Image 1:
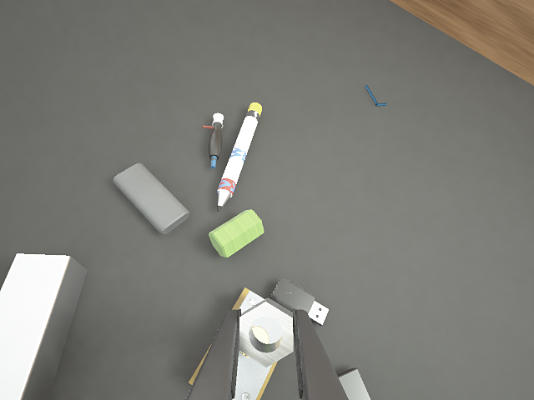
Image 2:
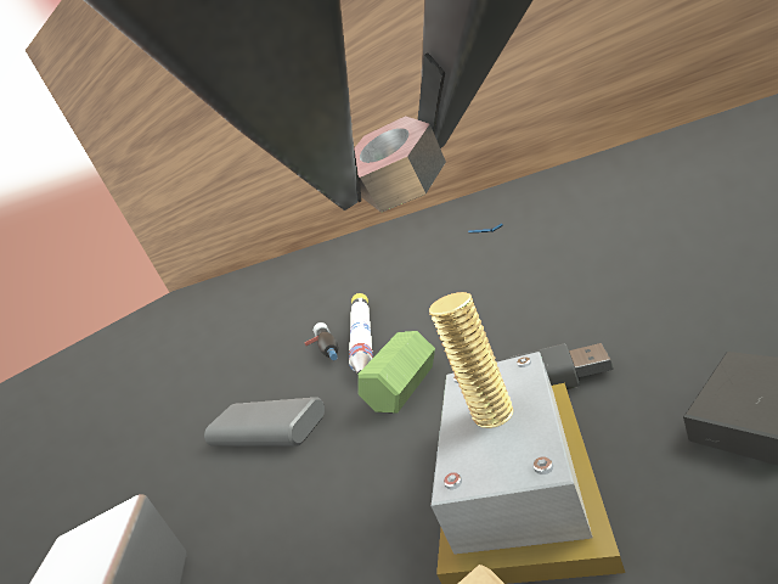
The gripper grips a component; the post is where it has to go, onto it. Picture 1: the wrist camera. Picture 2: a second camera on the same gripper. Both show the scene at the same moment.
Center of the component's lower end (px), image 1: [268, 326]
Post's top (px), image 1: [256, 338]
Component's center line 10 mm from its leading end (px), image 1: [265, 334]
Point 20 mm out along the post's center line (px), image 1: [262, 333]
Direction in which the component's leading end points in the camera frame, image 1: [0.08, 0.17, 0.98]
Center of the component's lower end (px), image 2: [402, 181]
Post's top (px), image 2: [449, 302]
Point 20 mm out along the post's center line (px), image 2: [421, 231]
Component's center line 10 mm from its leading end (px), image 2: [384, 145]
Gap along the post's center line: 32.7 mm
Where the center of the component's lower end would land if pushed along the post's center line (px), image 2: [449, 300]
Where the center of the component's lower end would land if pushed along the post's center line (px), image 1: [257, 336]
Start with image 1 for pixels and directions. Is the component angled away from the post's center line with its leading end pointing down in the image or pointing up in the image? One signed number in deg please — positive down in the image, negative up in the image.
-21
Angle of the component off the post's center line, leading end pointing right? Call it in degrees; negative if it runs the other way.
+13
